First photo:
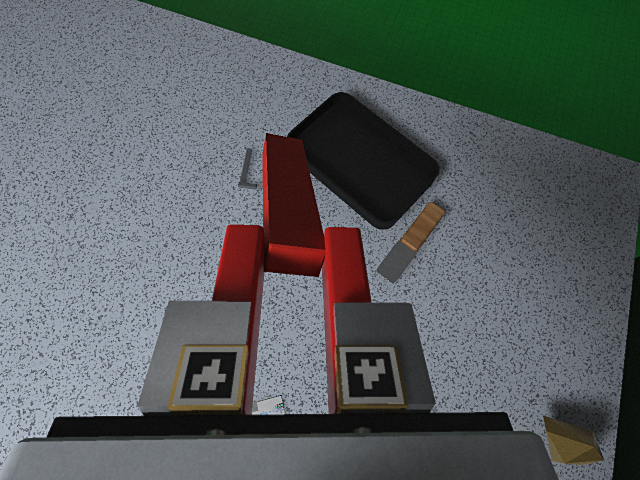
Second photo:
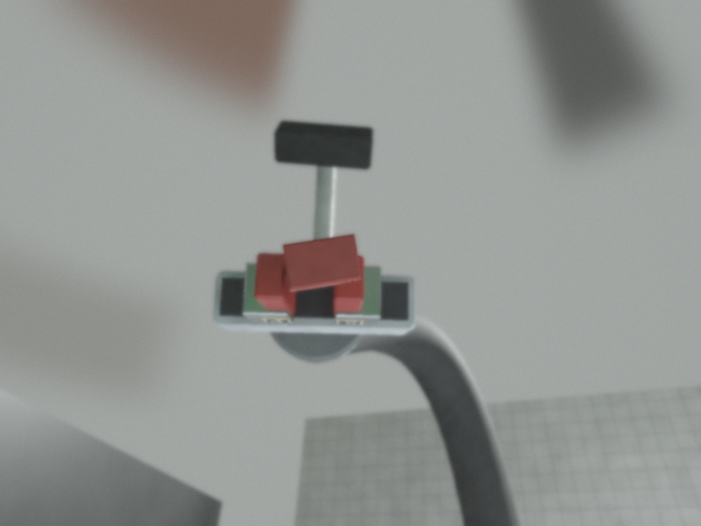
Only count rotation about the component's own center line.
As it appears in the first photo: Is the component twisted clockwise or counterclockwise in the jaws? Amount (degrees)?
clockwise, 10.7°

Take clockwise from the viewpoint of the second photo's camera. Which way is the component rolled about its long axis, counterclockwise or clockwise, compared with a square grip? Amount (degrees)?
counterclockwise, 10.7°
